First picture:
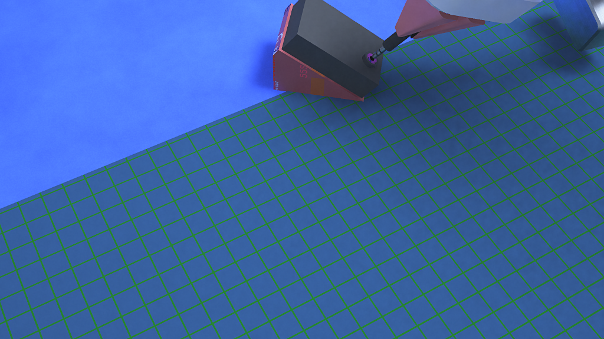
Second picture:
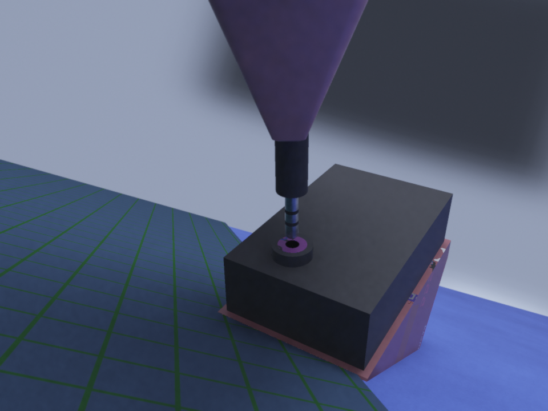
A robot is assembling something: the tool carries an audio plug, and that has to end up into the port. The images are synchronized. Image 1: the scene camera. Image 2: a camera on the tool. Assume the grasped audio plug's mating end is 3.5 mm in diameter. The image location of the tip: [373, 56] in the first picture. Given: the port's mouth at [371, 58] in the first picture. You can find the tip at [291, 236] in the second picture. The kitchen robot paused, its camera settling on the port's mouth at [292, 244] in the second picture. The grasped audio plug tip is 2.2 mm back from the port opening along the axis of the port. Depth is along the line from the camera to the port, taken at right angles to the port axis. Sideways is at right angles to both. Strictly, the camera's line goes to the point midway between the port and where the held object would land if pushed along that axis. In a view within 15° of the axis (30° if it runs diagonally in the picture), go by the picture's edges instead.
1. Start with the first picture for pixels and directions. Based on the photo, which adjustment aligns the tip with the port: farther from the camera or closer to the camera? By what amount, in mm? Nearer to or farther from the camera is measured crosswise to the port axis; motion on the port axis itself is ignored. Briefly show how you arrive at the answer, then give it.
The first picture: tip at [373, 56], port at [371, 58]
The second picture: tip at [291, 236], port at [292, 244]
Let g be the gap along the axis, d the offset away from the first picture's camera, and s the offset downward in the first picture
s ≈ -0.1 mm
In the first picture it looks 1.4 mm out along the axis: 0.8 g + 0.6 d = 1.4
In the second picture it looks 2.1 mm out along the axis: 0.82 g - 0.48 d - 0.3 s = 2.1
Solving: g = 2.2 mm, d = -0.6 mm
Answer: 0.6 mm farther
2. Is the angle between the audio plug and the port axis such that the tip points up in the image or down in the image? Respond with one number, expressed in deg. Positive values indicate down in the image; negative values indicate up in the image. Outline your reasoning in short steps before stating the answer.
Tip at [373, 56]
20 mm back along its center line: [393, 41]
If it were straight, that would be at [392, 40]
The difference has a component of 0.6 px down in the image
At about 1.55 px/mm, that's 0.6 / 1.55 = 0.4 mm
Its tail end leans asin(0.4 / 20) = 1° that way, so its tip points up in the image
Answer: -1
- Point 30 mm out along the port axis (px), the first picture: [401, 34]
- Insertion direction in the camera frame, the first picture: [-0.55, 0.40, 0.73]
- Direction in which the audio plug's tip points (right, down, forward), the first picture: [-0.57, 0.39, 0.72]
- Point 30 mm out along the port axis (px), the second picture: [293, 139]
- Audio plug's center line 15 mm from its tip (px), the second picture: [291, 186]
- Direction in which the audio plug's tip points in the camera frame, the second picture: [0.02, 0.85, 0.52]
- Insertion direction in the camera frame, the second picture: [0.00, 0.86, 0.51]
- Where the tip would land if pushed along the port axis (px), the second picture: [291, 243]
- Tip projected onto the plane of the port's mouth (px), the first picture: [371, 58]
